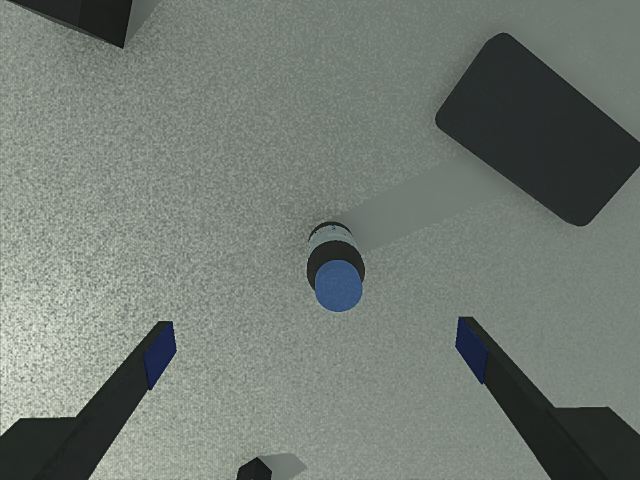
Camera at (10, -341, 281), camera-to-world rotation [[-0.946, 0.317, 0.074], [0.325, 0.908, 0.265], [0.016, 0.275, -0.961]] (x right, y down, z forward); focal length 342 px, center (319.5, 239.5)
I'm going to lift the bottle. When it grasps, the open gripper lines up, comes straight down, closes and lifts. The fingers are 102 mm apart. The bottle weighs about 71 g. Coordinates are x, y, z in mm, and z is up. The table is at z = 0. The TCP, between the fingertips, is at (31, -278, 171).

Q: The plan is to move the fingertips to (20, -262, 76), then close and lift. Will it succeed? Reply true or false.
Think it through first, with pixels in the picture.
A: Open fingertips: (259, 270) and (418, 267)
Their height above the table: 76 mm
Way in: clear.
The fingers overlap it by 21 mm from their tips.
Width at the pads: 31 mm
Once gripped, the pads press on it about 25° from head-on.
Weight: about 71 g
Center of mass: (333, 260), 5 mm horizontally from the middle of where it's gripped
The pads can hold that.
Answer: true
